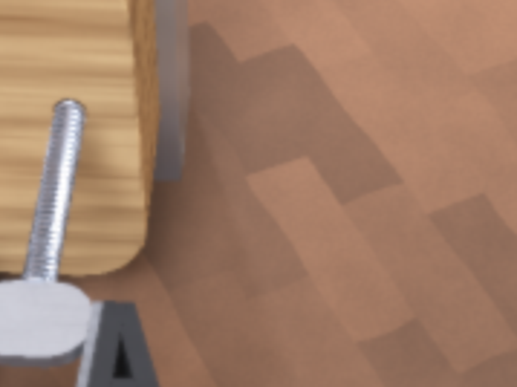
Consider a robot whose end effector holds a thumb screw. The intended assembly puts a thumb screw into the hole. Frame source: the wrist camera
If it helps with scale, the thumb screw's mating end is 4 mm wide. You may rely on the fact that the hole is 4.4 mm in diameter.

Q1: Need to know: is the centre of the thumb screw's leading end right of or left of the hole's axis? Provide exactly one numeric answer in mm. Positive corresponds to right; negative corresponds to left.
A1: 0.0
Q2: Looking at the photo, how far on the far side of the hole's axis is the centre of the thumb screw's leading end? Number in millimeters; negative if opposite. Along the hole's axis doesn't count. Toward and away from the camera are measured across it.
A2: -2.7
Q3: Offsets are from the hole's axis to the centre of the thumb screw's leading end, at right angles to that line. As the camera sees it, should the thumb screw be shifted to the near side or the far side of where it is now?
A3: the far side
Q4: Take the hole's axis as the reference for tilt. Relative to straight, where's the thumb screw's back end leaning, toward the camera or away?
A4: It's leaning away from the camera.
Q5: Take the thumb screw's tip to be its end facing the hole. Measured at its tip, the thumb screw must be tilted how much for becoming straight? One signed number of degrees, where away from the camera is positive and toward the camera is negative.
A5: +2°
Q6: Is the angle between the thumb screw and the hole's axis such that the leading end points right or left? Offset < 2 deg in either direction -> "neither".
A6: neither
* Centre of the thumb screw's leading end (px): (70, 112)
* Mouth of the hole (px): (70, 112)
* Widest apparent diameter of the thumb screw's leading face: 32 px
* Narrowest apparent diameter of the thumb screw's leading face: 23 px
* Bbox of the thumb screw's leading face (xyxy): [55, 100, 86, 124]
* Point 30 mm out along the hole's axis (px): (38, 303)
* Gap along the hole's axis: 2.7 mm
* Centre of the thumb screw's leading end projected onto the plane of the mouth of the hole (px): (73, 96)
